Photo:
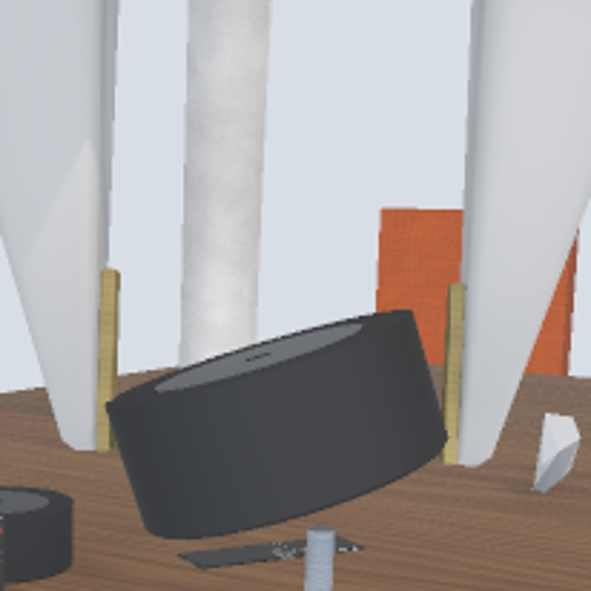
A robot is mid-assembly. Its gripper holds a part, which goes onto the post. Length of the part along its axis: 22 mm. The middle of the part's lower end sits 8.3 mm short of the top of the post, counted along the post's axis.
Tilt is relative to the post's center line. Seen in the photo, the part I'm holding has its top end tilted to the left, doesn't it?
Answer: Yes
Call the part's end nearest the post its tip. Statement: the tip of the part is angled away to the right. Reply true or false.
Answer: true
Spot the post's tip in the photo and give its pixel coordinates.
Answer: (320, 528)
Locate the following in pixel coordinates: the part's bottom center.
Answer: (297, 482)
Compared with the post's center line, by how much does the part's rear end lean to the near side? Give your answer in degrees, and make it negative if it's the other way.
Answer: +1
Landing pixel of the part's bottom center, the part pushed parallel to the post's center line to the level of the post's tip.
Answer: (295, 531)
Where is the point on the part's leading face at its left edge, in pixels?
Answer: (147, 525)
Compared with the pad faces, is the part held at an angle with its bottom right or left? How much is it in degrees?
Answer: 19° right
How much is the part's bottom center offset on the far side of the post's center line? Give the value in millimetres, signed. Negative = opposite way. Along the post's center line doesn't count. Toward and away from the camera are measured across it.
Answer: -2.7
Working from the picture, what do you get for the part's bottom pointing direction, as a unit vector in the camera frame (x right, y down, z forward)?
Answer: [0.29, 0.95, 0.16]
